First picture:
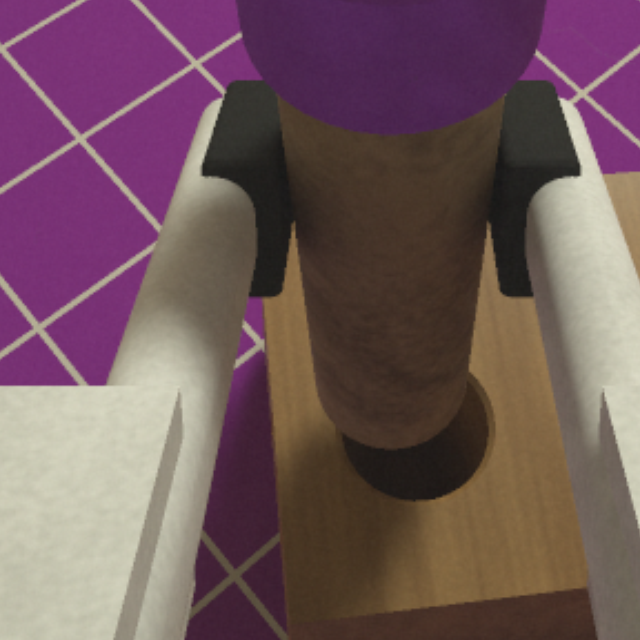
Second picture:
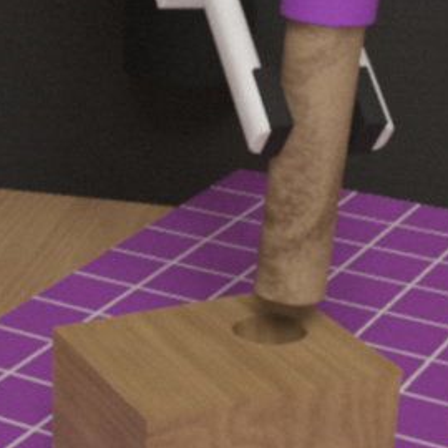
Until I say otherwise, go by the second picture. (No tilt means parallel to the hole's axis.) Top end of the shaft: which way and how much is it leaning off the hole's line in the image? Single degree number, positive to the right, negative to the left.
3°
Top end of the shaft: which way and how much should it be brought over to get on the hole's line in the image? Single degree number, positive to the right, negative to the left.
-3°
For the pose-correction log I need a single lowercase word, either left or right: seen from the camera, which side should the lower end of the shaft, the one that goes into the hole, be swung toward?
right
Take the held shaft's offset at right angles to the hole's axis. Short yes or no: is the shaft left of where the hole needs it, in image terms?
No
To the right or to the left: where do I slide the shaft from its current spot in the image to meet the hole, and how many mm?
To the left, 4.7 mm
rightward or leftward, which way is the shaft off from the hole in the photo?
rightward
